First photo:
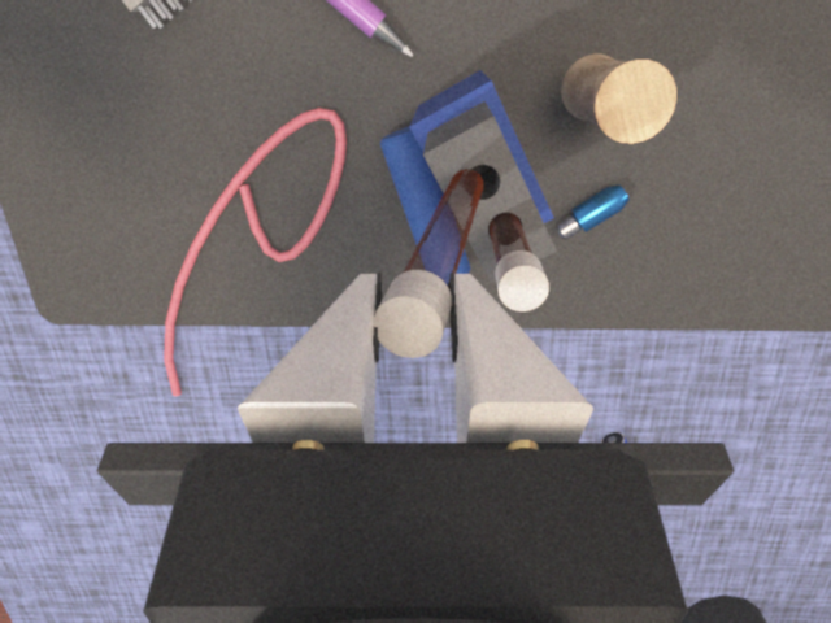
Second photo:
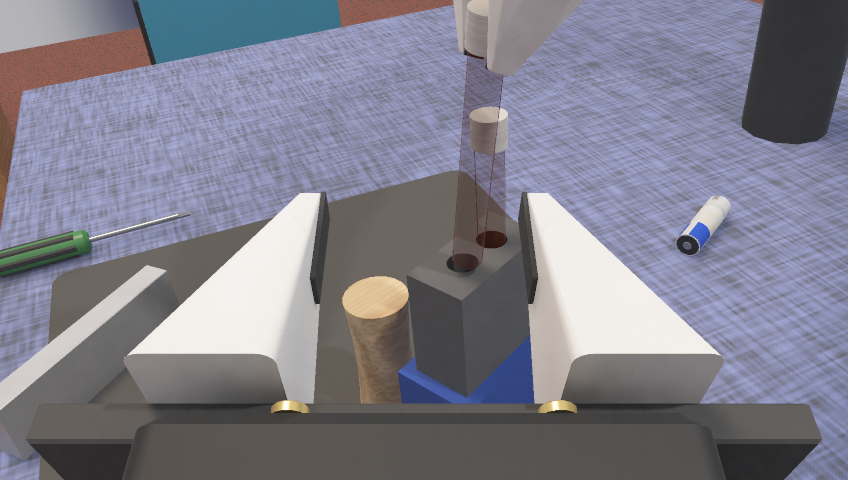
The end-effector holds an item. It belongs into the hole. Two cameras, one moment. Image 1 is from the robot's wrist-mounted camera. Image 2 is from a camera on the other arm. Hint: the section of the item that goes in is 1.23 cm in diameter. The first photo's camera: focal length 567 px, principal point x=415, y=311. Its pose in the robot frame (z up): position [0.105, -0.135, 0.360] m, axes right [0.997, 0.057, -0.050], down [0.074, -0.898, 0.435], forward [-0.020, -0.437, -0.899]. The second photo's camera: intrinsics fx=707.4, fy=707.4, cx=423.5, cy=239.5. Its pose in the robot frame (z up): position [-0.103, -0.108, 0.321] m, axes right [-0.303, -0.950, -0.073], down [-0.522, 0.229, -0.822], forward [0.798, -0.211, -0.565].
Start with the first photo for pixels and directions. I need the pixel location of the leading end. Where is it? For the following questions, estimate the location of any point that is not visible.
x=467, y=184

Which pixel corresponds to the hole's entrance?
x=482, y=182

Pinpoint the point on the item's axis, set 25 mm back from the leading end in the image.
x=458, y=206

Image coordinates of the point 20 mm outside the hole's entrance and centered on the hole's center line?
x=485, y=195

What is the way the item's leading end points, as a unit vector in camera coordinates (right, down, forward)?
[0.19, -0.47, 0.86]

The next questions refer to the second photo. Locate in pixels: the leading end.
x=467, y=260

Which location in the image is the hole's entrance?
x=462, y=262

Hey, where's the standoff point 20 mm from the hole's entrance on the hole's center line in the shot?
x=460, y=222

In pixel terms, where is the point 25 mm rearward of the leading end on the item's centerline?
x=471, y=212

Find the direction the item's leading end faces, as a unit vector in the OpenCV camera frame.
[-0.03, 0.75, 0.66]

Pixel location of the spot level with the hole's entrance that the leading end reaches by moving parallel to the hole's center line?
x=467, y=270

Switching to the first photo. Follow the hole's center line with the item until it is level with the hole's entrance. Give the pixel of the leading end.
x=466, y=181

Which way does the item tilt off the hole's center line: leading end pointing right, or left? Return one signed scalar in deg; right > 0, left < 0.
8

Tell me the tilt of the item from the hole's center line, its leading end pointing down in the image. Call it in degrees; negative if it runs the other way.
-3

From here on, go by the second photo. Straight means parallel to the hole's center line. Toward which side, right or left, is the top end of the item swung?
right

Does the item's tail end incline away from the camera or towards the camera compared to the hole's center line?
towards

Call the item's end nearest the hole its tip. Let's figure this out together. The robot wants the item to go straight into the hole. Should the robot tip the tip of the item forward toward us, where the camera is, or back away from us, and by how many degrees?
Forward toward us, 7 degrees.
